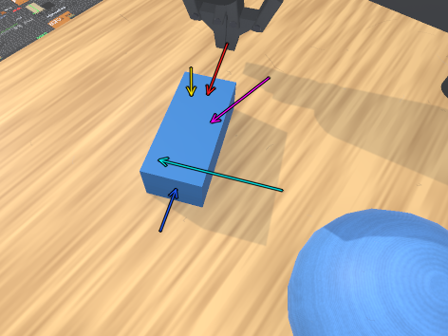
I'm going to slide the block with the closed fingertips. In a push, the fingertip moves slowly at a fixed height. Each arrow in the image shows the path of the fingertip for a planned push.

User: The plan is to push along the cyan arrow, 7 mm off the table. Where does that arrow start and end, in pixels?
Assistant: From (281, 190) to (159, 160)

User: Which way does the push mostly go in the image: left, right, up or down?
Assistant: left

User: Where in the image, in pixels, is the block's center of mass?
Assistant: (193, 135)

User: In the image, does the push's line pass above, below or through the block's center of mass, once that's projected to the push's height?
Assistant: Below it

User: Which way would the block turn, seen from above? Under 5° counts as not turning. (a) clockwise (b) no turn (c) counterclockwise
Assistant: a
